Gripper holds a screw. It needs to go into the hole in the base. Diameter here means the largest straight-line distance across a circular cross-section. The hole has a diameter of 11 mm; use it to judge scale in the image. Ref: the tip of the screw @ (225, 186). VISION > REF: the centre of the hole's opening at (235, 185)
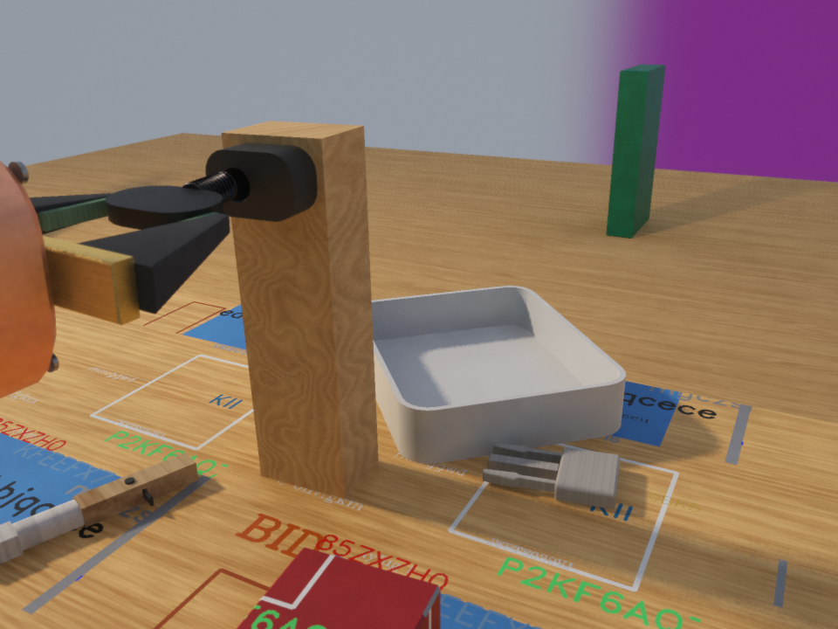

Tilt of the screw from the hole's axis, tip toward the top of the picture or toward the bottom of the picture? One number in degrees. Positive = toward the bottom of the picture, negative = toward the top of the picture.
-1.0
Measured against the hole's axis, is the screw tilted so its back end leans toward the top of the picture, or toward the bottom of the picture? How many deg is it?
down, 1.0°
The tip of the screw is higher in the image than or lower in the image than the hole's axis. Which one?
higher
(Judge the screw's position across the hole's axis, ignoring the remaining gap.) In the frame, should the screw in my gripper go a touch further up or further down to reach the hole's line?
down
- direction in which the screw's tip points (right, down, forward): [0.42, -0.38, 0.82]
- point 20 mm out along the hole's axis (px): (194, 198)
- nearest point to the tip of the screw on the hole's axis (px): (230, 186)
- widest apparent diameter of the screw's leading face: 31 px
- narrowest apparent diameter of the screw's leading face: 22 px
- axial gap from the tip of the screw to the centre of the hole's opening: 2.5 mm
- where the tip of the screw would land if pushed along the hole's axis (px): (230, 184)
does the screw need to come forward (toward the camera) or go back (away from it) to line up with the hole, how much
forward, 1.8 mm
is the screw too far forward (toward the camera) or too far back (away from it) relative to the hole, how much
too far back, 1.8 mm
